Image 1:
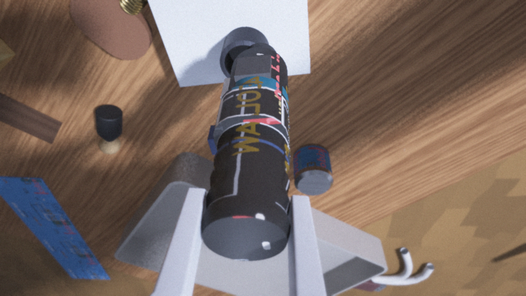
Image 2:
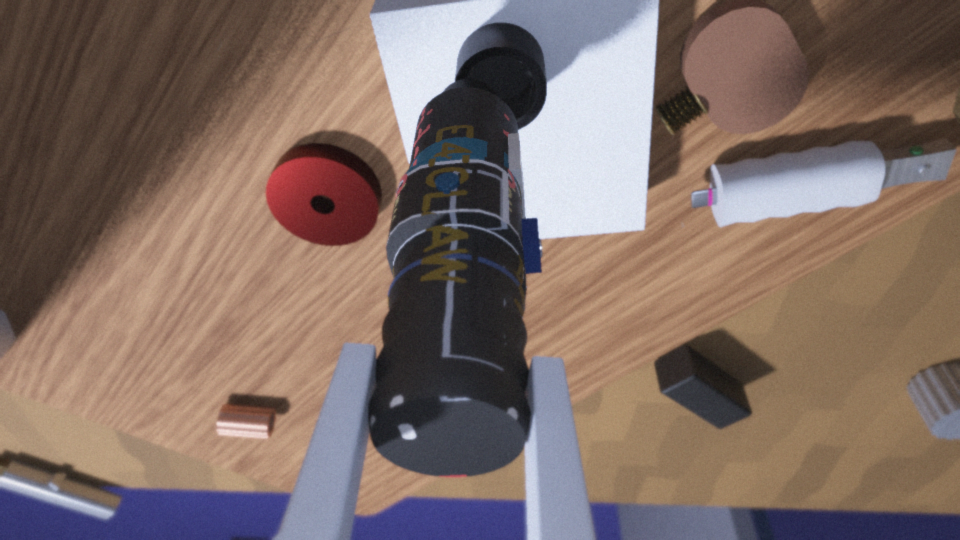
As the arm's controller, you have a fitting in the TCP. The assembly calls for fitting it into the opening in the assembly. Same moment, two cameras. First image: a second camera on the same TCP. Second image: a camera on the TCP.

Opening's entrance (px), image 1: [244, 63]
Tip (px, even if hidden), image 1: [261, 57]
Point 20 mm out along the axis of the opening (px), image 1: [240, 90]
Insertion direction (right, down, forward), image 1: [0.03, -0.70, 0.72]
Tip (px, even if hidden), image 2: [469, 106]
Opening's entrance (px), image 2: [500, 92]
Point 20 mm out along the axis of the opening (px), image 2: [499, 139]
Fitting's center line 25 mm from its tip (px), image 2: [465, 168]
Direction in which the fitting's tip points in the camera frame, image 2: [0.02, -0.70, 0.72]
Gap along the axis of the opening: 0.6 mm
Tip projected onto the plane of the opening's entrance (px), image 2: [469, 105]
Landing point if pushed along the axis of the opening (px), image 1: [261, 57]

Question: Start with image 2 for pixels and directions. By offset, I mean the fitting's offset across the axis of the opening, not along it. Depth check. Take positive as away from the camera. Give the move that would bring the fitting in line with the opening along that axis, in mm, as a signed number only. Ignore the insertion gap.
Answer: -3.6

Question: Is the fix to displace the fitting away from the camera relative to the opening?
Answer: No

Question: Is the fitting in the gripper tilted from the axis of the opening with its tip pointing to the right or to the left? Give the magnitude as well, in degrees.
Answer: 1 deg left

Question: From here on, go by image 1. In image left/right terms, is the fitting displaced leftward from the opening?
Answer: No

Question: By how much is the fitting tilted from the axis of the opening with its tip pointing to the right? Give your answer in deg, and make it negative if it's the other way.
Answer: +1
